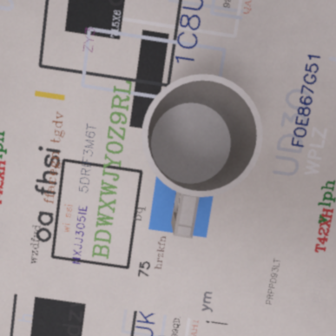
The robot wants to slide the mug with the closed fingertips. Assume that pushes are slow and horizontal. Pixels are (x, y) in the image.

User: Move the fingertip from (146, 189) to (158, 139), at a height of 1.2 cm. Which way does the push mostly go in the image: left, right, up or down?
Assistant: up

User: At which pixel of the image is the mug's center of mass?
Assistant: (193, 150)

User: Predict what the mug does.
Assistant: It slides, and turns clockwise by about 30° (seen from above).
